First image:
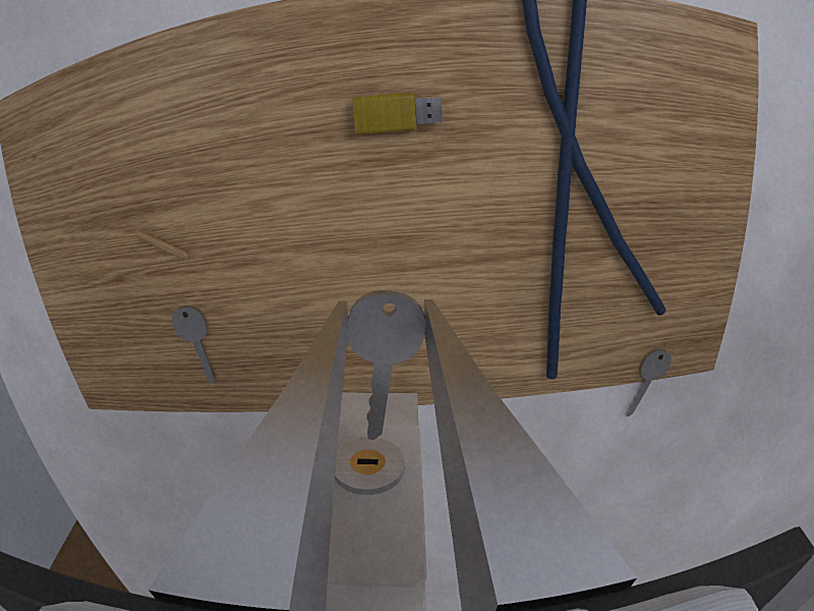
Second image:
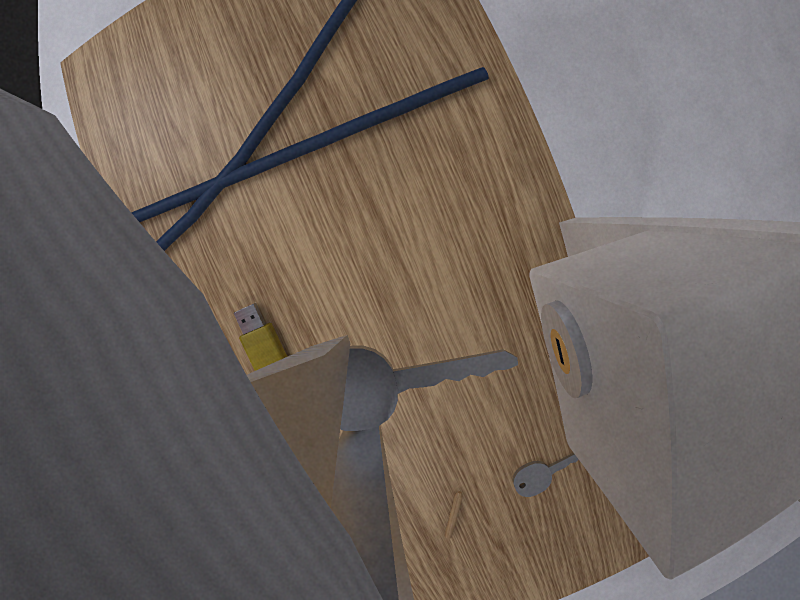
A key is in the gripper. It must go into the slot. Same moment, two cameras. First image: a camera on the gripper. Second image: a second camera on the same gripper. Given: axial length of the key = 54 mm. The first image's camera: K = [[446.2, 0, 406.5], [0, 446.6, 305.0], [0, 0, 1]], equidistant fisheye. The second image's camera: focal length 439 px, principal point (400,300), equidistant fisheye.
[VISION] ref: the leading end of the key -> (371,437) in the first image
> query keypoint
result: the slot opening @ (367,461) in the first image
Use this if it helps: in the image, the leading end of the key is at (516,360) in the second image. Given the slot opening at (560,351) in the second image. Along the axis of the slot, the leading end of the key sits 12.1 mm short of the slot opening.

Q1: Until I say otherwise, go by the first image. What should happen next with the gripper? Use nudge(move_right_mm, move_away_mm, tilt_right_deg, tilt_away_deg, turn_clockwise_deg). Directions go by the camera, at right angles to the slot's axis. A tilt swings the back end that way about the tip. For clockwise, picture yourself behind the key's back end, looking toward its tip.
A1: nudge(-1.8, 0.1, -8, 0, 2)
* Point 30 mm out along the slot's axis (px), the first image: (363,396)
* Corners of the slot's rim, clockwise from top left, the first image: (357,458), (378,459), (378,464), (357,464)
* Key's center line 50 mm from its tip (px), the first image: (389,306)
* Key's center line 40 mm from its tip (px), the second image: (364,387)
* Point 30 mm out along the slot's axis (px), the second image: (453,388)
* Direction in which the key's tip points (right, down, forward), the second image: [0.98, -0.17, -0.03]
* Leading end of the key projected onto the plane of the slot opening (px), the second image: (558,345)
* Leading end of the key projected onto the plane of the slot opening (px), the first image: (372,461)
